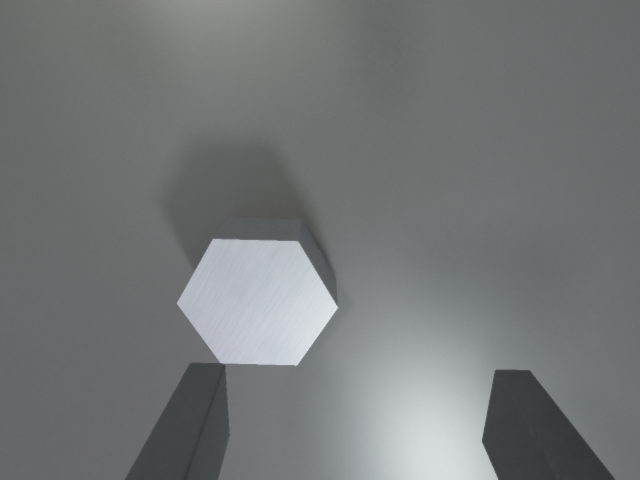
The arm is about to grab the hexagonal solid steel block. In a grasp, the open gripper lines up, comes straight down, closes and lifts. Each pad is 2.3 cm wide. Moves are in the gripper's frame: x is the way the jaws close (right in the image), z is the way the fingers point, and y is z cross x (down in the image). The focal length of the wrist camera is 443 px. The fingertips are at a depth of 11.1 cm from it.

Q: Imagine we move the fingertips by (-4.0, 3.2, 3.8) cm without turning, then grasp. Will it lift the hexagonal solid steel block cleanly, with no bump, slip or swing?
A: No.
